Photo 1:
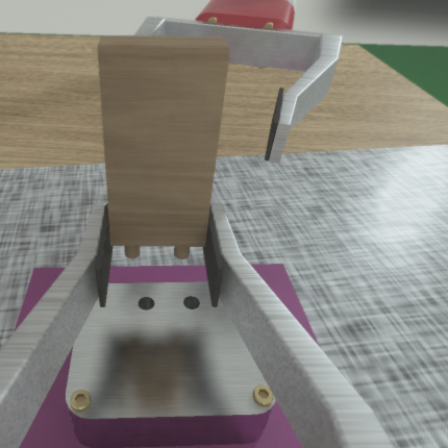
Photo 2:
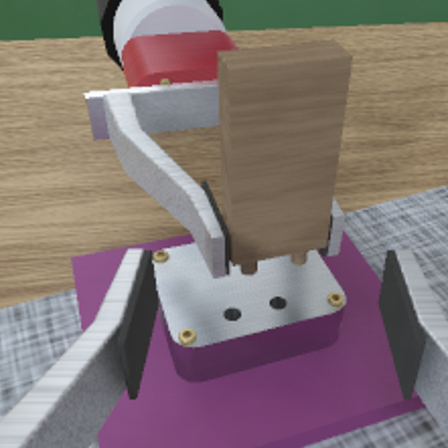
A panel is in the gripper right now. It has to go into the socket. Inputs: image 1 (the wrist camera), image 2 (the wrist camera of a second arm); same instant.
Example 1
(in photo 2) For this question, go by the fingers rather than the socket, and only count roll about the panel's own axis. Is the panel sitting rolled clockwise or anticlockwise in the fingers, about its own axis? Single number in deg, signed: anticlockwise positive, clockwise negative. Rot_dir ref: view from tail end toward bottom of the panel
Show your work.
Across its bottom, its midline runs from [240, 272] to [305, 259]
Square in the fingers, that would run from [240, 272] to [305, 259]
So it's rolled about 0°
So: 0
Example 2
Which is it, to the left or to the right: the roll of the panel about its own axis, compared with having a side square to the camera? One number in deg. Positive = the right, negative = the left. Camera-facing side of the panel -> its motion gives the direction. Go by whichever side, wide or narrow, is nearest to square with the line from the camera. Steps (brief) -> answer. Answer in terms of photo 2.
Across its bottom, its midline runs from [240, 272] to [305, 259]
Square to the camera, that would run from [239, 264] to [308, 267]
So it's rolled about 21° to the right
So: 21
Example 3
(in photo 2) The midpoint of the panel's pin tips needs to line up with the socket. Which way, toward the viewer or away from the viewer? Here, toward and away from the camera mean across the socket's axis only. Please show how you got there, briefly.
Photo 2: bottom at [273, 266], socket at [255, 308]
Photo 1: bottom at [157, 254], socket at [168, 303]
Let g be the gap along the axis, d the offset away from photo 2's camera, and s the offset to the right in photo 2
s ≈ 6.1 mm
In photo 2 it looks 15.6 mm out along the axis: 0.68 g + 0.74 d - 0.02 s = 15.6
In photo 1 it looks 17.8 mm out along the axis: 0.64 g - 0.74 d + 0.21 s = 17.8
Solving: g = 24.4 mm, d = -1.2 mm
So: away
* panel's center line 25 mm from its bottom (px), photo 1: [158, 202]
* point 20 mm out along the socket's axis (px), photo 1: [170, 269]
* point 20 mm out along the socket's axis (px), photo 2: [256, 271]
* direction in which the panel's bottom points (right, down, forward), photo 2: [-0.02, 0.74, 0.67]
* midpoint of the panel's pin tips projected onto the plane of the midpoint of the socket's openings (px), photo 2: [270, 311]
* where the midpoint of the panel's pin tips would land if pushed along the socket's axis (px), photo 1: [156, 297]
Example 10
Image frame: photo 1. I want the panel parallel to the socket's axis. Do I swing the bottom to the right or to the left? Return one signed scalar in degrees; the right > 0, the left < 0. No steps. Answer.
0
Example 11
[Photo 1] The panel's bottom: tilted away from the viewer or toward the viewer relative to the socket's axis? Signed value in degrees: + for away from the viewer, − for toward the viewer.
0
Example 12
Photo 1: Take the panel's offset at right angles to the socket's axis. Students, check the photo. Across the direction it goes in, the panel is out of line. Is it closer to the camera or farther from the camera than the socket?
Farther
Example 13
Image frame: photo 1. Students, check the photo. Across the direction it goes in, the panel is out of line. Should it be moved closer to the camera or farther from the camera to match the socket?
Closer
